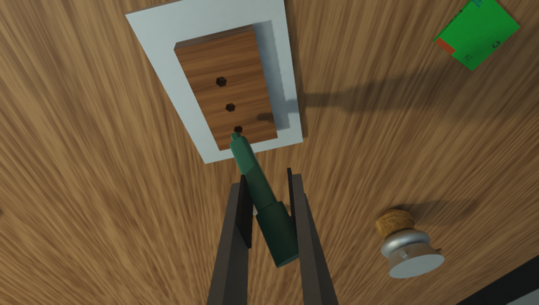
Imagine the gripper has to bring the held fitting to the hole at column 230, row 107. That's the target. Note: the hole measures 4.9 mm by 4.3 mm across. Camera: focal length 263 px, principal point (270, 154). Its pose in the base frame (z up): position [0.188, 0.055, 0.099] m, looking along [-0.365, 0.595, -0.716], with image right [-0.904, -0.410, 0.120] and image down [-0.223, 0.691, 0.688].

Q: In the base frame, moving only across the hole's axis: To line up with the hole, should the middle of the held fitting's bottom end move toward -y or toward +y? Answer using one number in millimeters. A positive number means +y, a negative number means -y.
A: -5.9

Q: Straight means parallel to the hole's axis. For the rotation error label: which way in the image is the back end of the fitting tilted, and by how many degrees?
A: Right, 16°

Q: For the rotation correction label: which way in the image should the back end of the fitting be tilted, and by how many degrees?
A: Left, 16°

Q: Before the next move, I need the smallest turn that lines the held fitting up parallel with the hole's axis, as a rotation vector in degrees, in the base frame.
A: [0, 17, 0]

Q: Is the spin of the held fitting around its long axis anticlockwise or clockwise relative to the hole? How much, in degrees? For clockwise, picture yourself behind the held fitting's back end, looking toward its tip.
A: Unclear from this view: somewhere between 2° clockwise and 27° anticlockwise. I'd look again from closer, or from another side.

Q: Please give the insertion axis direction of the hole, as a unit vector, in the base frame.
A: [0.00, 0.00, -1.00]

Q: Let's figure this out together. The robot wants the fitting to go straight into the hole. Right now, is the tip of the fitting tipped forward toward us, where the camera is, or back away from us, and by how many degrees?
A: Forward toward us, 6 degrees.

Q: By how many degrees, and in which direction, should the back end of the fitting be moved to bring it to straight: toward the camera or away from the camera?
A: 6°, toward the camera

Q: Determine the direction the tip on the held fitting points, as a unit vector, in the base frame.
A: [0.30, 0.00, -0.95]

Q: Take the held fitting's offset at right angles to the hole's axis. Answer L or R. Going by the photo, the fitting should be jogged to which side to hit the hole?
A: L

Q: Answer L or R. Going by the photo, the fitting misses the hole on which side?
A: R

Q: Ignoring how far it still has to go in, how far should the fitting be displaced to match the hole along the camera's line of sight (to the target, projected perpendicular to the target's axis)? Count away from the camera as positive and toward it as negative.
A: -6.8 mm

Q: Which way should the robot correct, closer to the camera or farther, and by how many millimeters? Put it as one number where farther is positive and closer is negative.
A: -6.8 mm

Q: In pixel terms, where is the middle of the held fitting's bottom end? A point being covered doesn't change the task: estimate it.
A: (235, 135)

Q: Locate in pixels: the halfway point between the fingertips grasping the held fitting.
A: (269, 184)

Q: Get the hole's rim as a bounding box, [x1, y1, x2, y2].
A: [225, 103, 235, 112]

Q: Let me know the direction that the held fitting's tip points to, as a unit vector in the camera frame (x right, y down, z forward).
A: [-0.39, -0.72, 0.58]

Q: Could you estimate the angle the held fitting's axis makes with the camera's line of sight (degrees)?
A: 48

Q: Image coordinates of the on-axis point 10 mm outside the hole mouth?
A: (231, 120)

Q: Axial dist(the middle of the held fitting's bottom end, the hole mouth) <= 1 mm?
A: No

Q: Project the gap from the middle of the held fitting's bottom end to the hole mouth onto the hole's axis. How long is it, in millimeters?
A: 11.5 mm

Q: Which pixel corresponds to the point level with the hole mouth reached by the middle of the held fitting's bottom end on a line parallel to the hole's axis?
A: (234, 119)
